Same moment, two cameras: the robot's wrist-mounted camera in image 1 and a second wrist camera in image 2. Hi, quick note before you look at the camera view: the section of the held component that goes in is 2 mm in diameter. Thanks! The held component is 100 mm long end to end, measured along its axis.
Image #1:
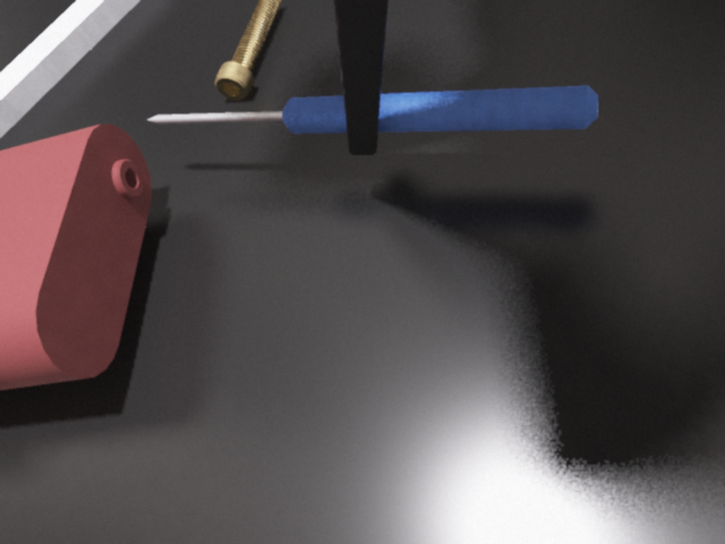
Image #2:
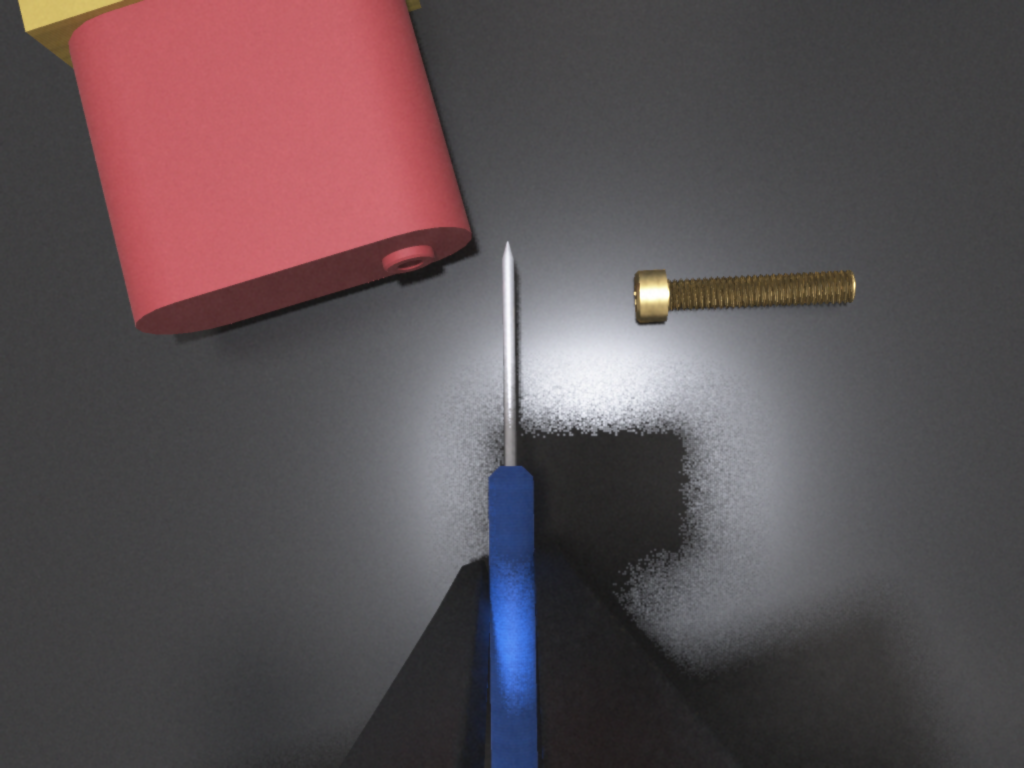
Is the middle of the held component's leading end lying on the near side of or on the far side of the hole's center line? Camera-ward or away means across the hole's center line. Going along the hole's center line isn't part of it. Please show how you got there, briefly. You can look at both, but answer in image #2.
Image #2: tip at [507, 241], hole at [410, 265]
Image #1: tip at [148, 119], hole at [131, 178]
Let g be the gap along the axis, d the offset away from image #2's camera, and s the offset to the right in image #2
s ≈ 17.0 mm
In image #2 it looks 0.4 mm out along the axis: 0.97 g + 0.26 d - 0.01 s = 0.4
In image #1 it looks -12.4 mm across the axis (down is positive): 0.77 d - 0.63 s = -12.4
Solving: g = 1.2 mm, d = -2.2 mm
=> Near side

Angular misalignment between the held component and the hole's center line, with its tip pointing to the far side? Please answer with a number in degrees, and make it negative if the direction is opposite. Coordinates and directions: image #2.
-2

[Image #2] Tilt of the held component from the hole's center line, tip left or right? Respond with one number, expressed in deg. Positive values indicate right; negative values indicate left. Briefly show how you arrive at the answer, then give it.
Tip at [507, 241]
50 mm back along its center line: [511, 541]
If it were straight, that would be at [591, 530]
The difference has a component of 79.5 px left
At about 6.11 px/mm, that's 79.5 / 6.11 = 13.0 mm
Its back end leans asin(13.0 / 50) = 15° that way, so its tip points right
=> 15
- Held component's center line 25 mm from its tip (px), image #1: [236, 117]
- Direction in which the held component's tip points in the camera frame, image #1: [-0.92, -0.07, 0.38]
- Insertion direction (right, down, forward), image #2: [-0.27, -0.96, 0.11]
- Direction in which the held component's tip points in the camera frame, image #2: [-0.01, -1.00, 0.08]
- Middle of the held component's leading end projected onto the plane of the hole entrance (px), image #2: [505, 234]
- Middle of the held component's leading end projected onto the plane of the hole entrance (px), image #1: [143, 121]
